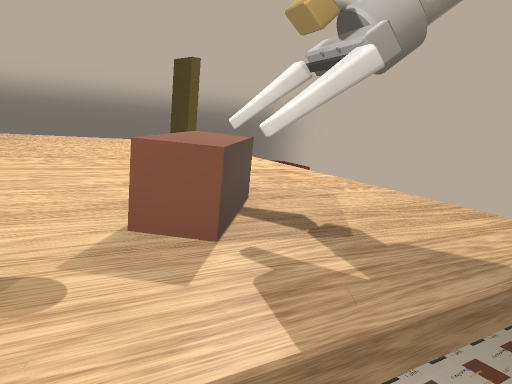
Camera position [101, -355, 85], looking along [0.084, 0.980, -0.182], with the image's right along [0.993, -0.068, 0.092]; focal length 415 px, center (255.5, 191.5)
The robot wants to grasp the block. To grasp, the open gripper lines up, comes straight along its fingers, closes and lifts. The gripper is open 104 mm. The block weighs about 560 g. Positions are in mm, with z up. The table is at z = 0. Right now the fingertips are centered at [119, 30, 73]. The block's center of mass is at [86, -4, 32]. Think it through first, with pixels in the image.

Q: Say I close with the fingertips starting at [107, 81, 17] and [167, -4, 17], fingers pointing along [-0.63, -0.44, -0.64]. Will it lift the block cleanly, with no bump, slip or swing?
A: Open fingertips: [227, 177] and [296, 198]
Their height above the table: 17 mm
Way in: clear.
The fingers overlap it by 18 mm from their tips.
They meet a corner or a slope.
That's too steep for friction to hold.
Answer: No
